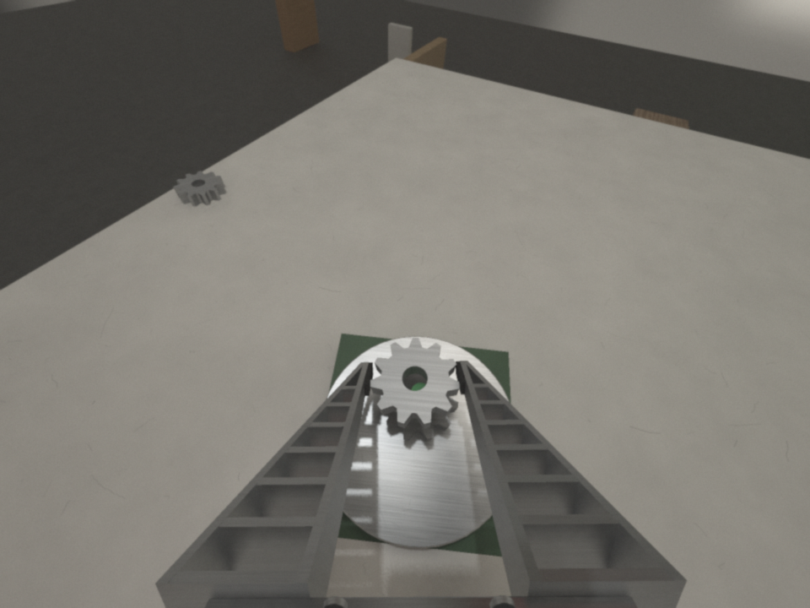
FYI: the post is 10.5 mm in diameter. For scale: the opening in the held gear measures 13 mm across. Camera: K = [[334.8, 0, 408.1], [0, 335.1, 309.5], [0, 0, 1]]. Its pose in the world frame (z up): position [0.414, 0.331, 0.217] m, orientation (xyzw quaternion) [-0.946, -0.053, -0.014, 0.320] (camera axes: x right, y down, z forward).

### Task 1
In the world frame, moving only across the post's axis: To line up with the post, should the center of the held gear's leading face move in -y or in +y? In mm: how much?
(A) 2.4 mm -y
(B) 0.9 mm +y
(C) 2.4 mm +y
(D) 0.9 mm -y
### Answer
A
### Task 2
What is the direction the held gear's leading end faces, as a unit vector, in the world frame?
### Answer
[0.07, 0.13, -0.99]
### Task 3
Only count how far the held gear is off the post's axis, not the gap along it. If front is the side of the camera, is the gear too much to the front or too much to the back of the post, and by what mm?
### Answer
Too much to the back, 1.8 mm.
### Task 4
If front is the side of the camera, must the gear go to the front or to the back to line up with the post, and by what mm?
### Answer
To the front, 1.8 mm.
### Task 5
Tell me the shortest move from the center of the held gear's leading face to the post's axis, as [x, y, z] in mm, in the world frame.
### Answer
[3.6, -2.4, -0.4]
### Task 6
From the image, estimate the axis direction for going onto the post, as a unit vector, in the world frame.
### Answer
[0.00, 0.16, -0.99]
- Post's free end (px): (421, 391)
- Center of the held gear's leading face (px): (415, 385)
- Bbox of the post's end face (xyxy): [414, 384, 427, 398]
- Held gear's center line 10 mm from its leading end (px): (414, 379)
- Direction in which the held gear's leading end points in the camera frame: [0.02, 0.50, 0.87]
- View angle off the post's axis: 15.2 degrees
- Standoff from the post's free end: 1.8 mm
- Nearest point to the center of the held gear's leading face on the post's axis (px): (421, 390)
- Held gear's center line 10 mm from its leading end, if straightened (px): (416, 380)
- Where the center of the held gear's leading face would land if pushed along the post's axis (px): (414, 386)
